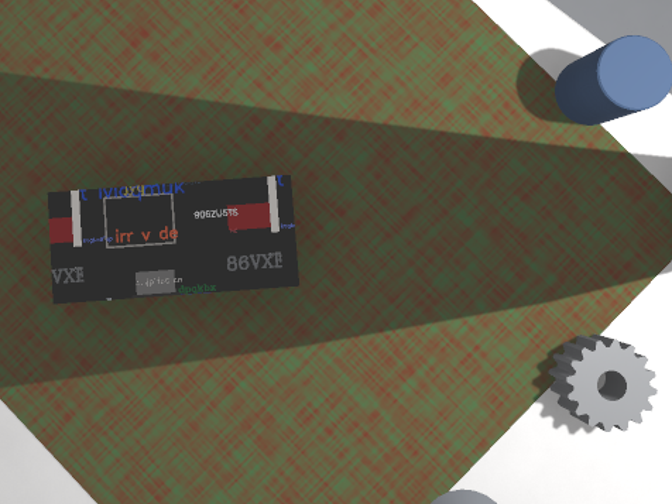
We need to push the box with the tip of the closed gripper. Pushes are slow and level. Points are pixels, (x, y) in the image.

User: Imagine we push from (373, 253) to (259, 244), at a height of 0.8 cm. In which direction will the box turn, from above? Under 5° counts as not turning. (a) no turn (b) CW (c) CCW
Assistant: a
